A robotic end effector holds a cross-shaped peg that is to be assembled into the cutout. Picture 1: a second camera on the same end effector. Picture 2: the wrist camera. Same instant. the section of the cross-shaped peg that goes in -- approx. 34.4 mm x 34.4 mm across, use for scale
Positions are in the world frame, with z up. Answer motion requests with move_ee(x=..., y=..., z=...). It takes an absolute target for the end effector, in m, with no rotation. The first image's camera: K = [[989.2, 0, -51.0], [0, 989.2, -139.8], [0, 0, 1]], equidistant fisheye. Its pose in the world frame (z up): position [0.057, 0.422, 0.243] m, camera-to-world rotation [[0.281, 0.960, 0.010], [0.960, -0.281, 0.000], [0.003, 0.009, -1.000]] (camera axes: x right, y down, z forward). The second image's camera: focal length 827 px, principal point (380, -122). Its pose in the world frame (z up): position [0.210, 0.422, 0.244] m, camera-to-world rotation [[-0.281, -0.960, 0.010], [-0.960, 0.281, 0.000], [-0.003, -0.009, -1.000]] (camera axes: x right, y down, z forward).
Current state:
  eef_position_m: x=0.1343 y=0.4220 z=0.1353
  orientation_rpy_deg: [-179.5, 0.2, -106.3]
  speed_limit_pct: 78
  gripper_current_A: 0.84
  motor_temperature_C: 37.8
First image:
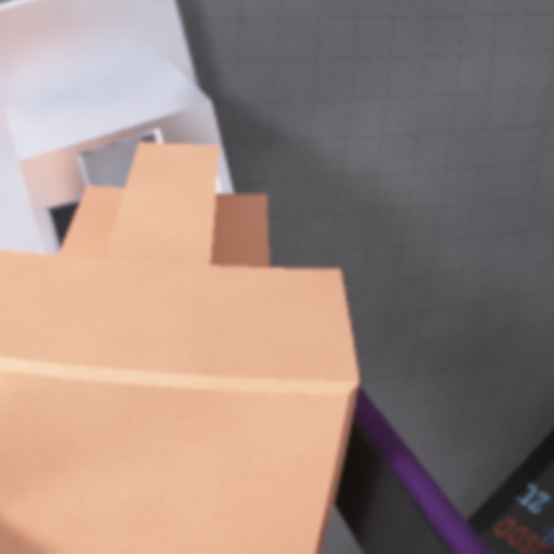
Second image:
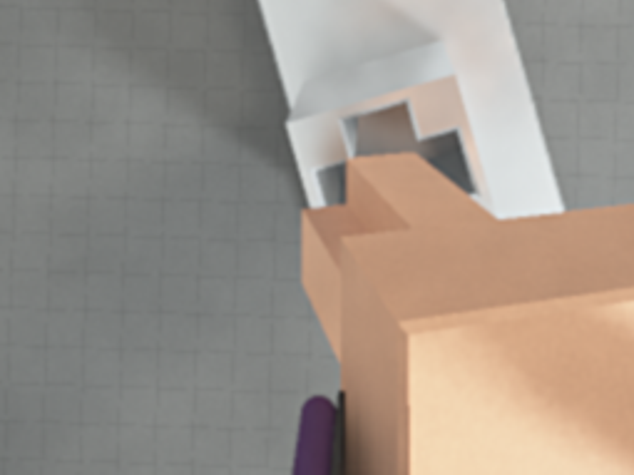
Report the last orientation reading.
[-179.5, 0.2, -106.3]

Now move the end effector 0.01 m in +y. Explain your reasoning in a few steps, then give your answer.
Now at x=0.1343 y=0.4220 z=0.1353
Move by x=0.0000 y=0.0100 z=0.0000
x: 0.1343 + 0.0000 = 0.1343
y: 0.4220 + 0.0100 = 0.4320
z: 0.1353 + 0.0000 = 0.1353
Final answer: move_ee(x=0.1343, y=0.4320, z=0.1353)
